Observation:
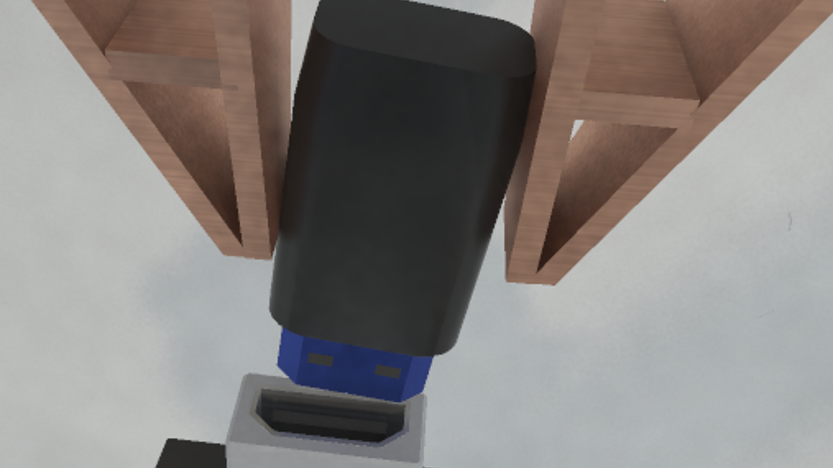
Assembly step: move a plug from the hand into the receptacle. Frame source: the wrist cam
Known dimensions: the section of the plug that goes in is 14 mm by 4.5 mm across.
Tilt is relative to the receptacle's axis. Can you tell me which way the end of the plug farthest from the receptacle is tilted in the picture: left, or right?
Right

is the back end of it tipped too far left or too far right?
right

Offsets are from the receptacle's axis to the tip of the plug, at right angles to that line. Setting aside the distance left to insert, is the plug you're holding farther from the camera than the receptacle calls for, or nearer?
Farther

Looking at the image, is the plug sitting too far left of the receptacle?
No

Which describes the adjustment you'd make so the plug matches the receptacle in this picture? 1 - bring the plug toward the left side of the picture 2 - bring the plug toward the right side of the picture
1
